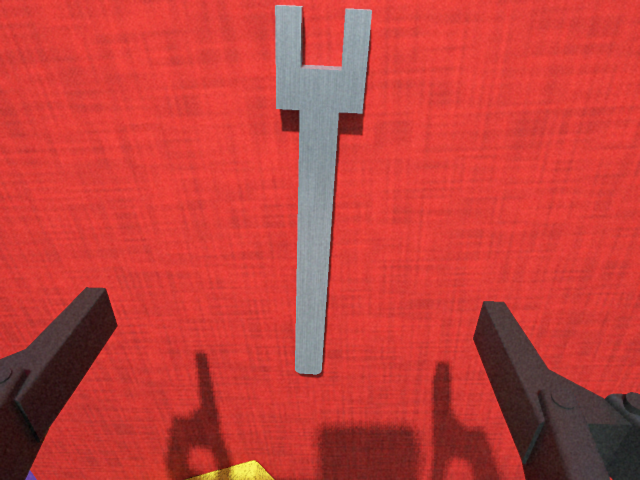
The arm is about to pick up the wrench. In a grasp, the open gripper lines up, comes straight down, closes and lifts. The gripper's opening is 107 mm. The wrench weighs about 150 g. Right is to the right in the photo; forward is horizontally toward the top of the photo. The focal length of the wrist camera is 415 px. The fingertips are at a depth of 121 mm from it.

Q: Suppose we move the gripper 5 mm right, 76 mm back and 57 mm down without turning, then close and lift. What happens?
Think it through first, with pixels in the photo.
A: Open fingertips: (212, 351) and (424, 359)
Their height above the table: 3 mm
Way in: clear.
The fingers overlap it by 5 mm from their tips.
Width at the pads: 12 mm
Once gripped, the pads press on it head-on.
Weight: about 150 g
Center of mass: (315, 215), 80 mm horizontally from the middle of where it's gripped
The pads can hold that.
Answer: It's held firmly, and lifts cleanly.
